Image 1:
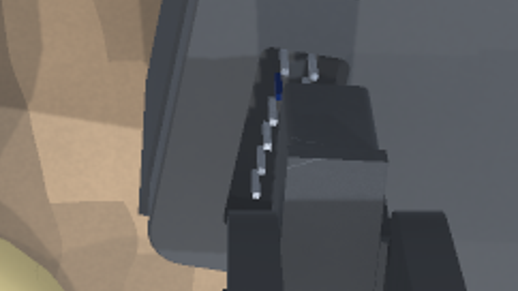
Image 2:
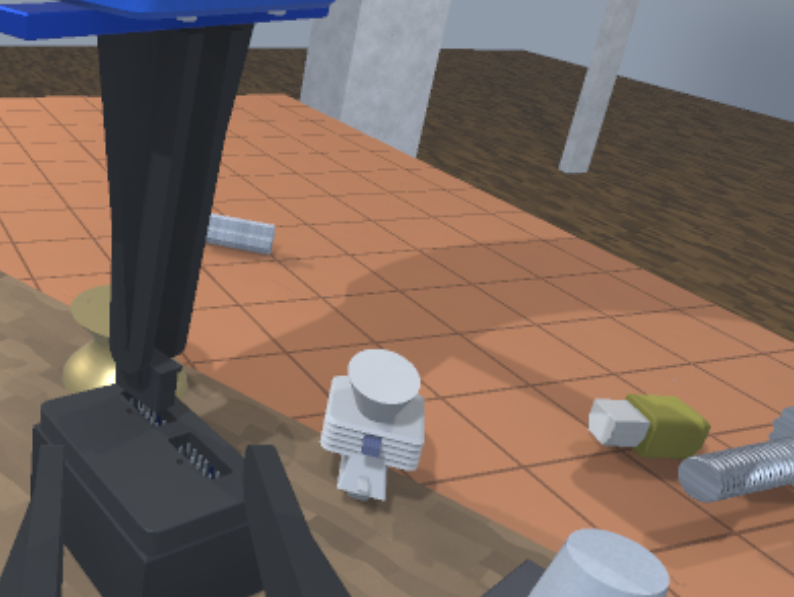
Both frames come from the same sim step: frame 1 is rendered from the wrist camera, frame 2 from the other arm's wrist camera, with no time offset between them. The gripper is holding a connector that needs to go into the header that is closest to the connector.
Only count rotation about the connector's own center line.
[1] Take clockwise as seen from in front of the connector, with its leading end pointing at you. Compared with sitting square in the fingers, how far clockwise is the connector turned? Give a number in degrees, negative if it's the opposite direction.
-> -3
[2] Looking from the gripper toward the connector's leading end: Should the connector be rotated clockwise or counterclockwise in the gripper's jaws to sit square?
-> Counterclockwise
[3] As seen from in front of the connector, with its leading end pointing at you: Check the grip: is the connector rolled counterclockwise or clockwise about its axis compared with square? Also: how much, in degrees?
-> 3 degrees counterclockwise
